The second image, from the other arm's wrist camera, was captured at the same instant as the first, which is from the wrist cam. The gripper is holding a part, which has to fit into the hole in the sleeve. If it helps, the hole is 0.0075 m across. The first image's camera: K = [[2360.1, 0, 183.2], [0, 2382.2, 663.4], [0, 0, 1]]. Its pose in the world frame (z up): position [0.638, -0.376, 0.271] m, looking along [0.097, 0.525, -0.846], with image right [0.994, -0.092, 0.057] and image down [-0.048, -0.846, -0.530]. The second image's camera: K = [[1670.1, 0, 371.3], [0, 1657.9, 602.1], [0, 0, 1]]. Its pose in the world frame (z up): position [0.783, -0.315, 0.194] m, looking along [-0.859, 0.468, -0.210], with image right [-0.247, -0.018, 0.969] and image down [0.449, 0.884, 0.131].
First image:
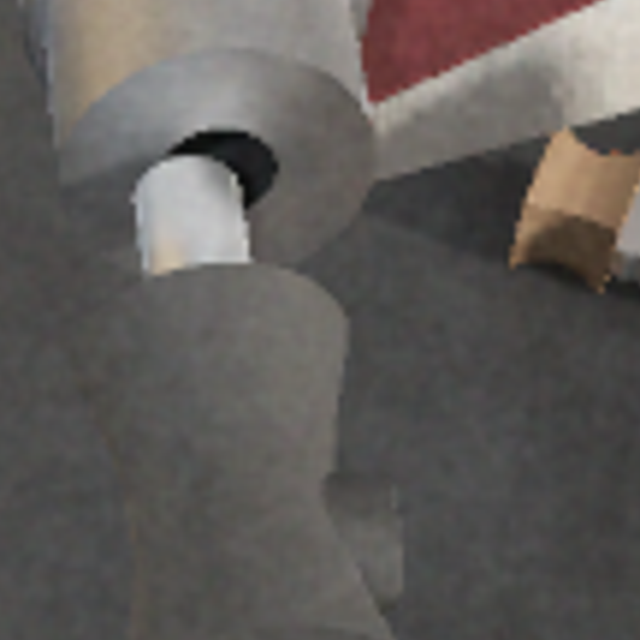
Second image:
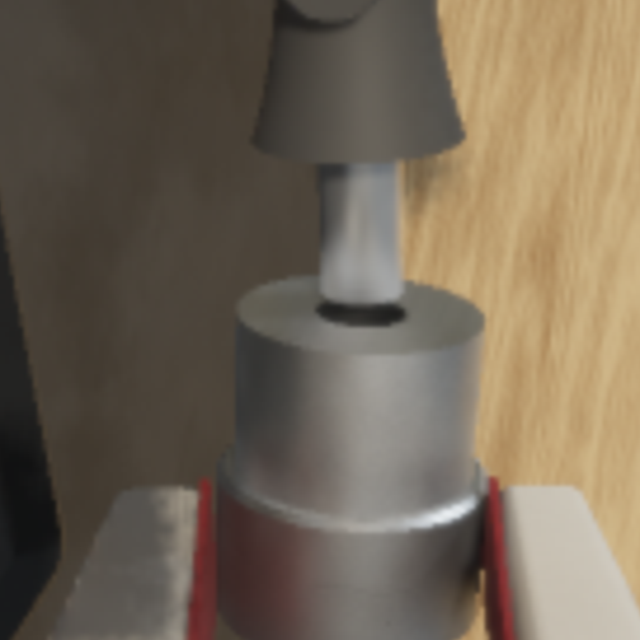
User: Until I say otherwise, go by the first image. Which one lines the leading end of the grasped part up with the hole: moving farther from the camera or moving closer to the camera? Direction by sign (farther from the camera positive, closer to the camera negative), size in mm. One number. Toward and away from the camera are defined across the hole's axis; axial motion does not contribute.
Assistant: 0
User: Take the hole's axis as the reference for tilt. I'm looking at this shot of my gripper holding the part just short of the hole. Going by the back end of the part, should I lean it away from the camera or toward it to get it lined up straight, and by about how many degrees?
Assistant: Toward the camera, 4°
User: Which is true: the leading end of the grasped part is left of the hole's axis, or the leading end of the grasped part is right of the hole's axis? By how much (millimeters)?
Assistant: left, 2 mm
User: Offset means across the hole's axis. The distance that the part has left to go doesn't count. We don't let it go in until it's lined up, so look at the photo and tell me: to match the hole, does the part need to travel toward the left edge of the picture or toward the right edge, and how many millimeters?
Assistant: Toward the right edge, 2 mm
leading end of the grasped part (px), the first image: (186, 190)
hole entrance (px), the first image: (218, 173)
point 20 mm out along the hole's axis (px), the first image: (253, 420)
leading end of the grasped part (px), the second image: (362, 293)
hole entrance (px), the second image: (361, 312)
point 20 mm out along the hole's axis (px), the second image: (374, 58)
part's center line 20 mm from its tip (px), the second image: (356, 40)
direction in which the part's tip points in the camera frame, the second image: [0.02, 0.88, 0.48]
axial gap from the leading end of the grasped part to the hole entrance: 1 mm
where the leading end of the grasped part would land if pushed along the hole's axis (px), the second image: (362, 304)
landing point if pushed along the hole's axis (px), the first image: (184, 180)
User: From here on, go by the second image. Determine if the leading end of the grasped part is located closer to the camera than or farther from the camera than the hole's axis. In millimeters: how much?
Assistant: farther, 2 mm
